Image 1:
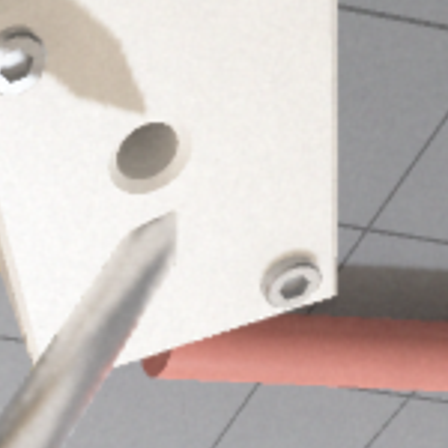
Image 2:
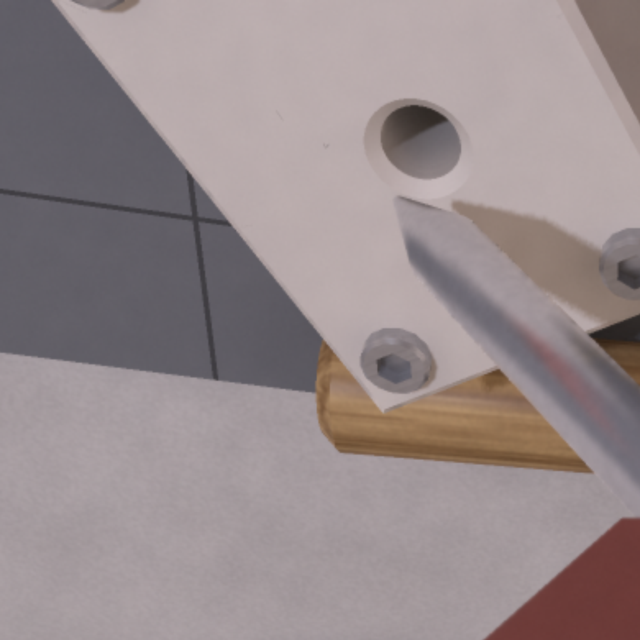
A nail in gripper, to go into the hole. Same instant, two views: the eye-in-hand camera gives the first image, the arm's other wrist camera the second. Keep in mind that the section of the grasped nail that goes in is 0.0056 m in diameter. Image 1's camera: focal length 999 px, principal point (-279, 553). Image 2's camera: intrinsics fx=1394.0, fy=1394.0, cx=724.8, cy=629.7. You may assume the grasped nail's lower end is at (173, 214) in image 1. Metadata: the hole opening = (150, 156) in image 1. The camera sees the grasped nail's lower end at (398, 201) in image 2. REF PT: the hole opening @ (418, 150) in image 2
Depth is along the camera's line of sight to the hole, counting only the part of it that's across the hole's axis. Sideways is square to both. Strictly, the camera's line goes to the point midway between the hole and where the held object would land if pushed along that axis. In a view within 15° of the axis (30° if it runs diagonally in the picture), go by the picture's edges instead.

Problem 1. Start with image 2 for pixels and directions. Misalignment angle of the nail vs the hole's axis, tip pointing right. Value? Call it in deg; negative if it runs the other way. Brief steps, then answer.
Tip at (398, 201)
30 mm back along its center line: (597, 408)
If it were straight, that would be at (317, 471)
The difference has a component of 248.6 px right
At about 17.03 px/mm, that's 248.6 / 17.03 = 14.6 mm
Its tail end leans asin(14.6 / 30) = 29° that way, so its tip points left
Final answer: -29
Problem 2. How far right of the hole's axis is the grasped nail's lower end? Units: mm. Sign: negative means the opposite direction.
-0.4
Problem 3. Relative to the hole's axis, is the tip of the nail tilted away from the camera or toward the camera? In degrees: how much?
16° away
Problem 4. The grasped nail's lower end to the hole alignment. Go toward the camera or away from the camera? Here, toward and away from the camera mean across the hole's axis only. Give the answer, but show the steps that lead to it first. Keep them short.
Image 2: tip at (398, 201), hole at (418, 150)
Image 1: tip at (173, 214), hole at (150, 156)
Let g be the gap along the axis, d the offset away from image 2's camera, and s the offset to the right in image 2
s ≈ -0.4 mm
In image 2 it looks 3.9 mm out along the axis: 0.51 g + 0.86 d = 3.9
In image 1 it looks 6.0 mm out along the axis: 0.55 g - 0.34 d - 0.76 s = 6.0
Solving: g = 9.6 mm, d = -1.2 mm
Final answer: Away
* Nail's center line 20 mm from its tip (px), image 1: (106, 315)
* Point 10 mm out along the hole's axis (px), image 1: (179, 204)
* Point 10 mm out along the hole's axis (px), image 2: (398, 218)
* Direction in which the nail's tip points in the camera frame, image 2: [-0.54, -0.60, 0.59]
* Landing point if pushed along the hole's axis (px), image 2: (417, 135)
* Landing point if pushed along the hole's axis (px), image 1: (145, 167)
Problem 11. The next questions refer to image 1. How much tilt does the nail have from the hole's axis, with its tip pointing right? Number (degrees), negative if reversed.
25
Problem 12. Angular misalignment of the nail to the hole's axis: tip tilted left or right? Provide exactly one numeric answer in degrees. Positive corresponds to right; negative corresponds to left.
25
